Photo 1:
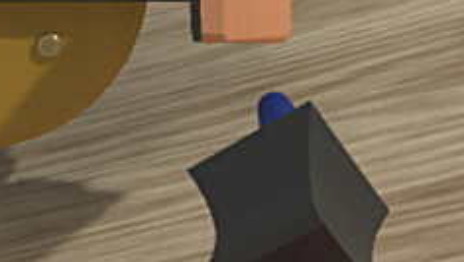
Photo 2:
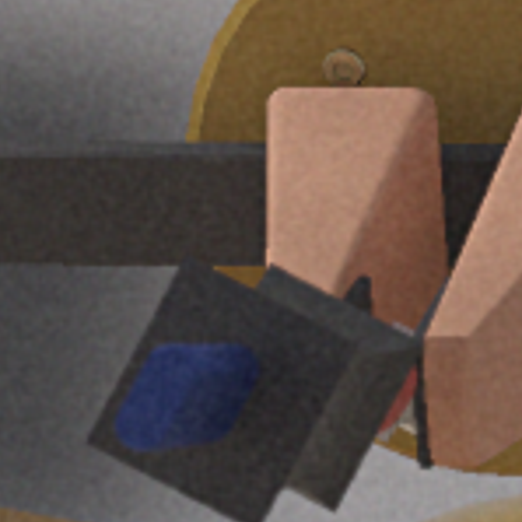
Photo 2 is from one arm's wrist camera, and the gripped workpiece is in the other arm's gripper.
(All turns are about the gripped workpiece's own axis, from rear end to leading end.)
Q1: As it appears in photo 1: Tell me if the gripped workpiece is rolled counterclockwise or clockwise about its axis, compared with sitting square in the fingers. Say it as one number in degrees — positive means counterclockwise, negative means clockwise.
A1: 27
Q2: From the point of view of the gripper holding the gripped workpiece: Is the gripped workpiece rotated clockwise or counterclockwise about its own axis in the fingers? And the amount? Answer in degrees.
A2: 27° counterclockwise
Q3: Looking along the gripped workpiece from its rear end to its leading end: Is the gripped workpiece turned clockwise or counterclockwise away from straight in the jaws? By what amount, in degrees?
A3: 27° counterclockwise
